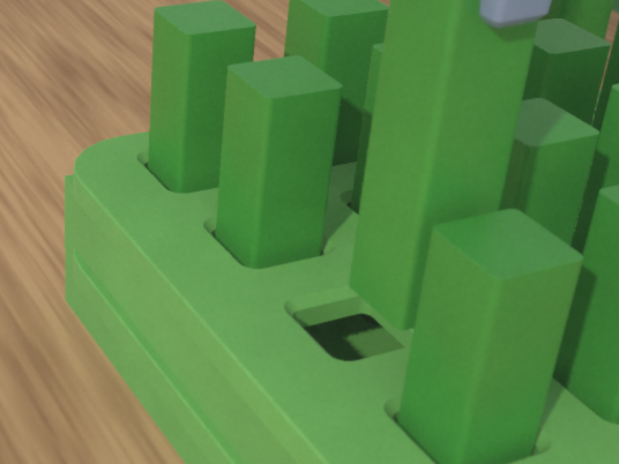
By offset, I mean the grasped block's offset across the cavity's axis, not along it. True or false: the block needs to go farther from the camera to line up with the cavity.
True
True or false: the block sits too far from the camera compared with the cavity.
False
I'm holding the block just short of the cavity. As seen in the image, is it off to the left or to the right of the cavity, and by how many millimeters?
To the right, 8.5 mm
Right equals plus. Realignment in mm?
-8.5 mm
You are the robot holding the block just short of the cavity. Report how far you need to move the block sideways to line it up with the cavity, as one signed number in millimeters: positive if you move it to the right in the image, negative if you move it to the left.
-8.5 mm
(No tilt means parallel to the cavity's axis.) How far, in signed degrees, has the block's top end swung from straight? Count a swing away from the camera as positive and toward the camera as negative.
+2°
